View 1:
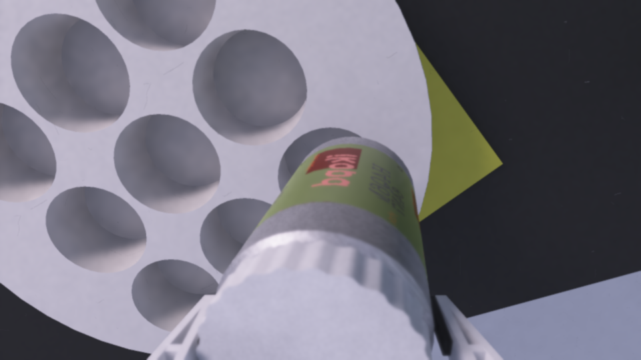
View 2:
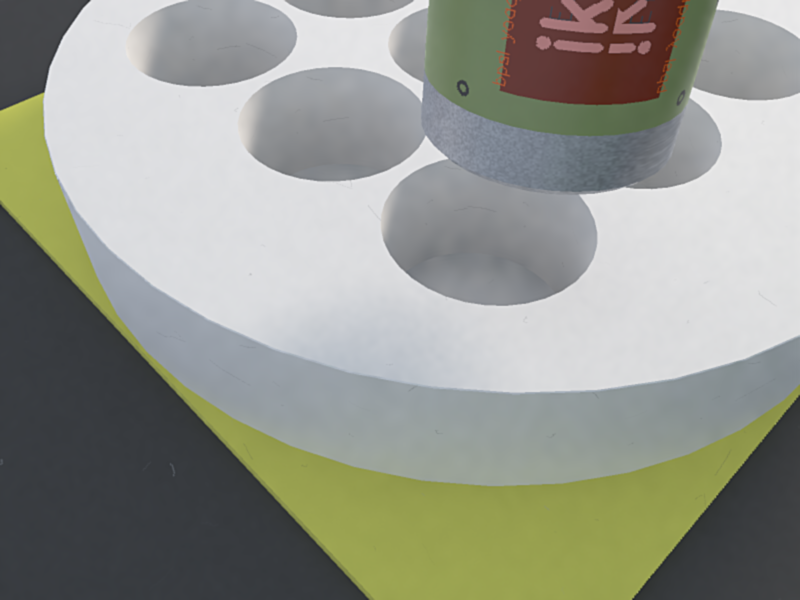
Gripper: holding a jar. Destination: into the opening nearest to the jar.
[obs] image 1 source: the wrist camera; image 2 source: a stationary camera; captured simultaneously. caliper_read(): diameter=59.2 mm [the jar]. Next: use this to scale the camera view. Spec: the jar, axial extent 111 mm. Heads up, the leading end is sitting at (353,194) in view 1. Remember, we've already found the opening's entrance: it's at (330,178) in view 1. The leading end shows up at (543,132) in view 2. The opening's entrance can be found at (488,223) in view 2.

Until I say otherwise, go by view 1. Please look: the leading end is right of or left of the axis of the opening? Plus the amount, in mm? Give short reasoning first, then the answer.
Leading end at (353,194), opening at (330,178)
Gap along the axis ≈ 39.6 mm
Pushed straight in, it lands at (348,166)
Its miss has a component of 19.5 px right
Scale that way ≈ 1.7 px/mm
Offset = 19.5 / 1.7 = 11.5 mm
=> 11.5 mm right
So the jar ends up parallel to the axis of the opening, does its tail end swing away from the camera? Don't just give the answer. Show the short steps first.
Leading end at (353,194)
50 mm back along its center line: (340,243)
If it were straight, that would be at (361,248)
The difference has a component of 5.7 px toward the camera
At about 2.29 px/mm, that's 5.7 / 2.29 = 2.5 mm
Its tail end leans asin(2.5 / 50) = 3° that way, so its leading end points away from the camera
=> Yes
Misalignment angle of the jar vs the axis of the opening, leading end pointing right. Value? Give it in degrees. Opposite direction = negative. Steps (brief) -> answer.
Leading end at (353,194)
50 mm back along its center line: (340,243)
If it were straight, that would be at (361,248)
The difference has a component of 20.2 px left
At about 2.67 px/mm, that's 20.2 / 2.67 = 7.6 mm
Its tail end leans asin(7.6 / 50) = 9° that way, so its leading end points right
=> +9
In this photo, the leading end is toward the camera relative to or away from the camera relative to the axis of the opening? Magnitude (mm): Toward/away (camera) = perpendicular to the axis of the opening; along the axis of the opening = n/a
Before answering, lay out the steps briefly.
View 1: leading end at (353,194), opening at (330,178)
View 2: leading end at (543,132), opening at (488,223)
Let g be the gap along the axis, d the offset away from view 1's camera, and s the offset to the right in view 1
s ≈ 11.5 mm
In view 1 it looks 8.2 mm out along the axis: 0.37 g + 0.93 d - 0.06 s = 8.2
In view 2 it looks 23.2 mm out along the axis: 0.73 g - 0.23 d - 0.64 s = 23.2
Solving: g = 39.9 mm, d = -6.3 mm
=> 6.3 mm toward
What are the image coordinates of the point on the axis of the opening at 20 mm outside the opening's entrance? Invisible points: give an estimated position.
(330,192)
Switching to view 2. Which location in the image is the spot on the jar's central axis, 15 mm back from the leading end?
(554,72)
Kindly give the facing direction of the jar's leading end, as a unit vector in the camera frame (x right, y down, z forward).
[-0.04, 0.77, 0.64]
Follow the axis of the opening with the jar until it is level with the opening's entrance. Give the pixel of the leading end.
(520,249)
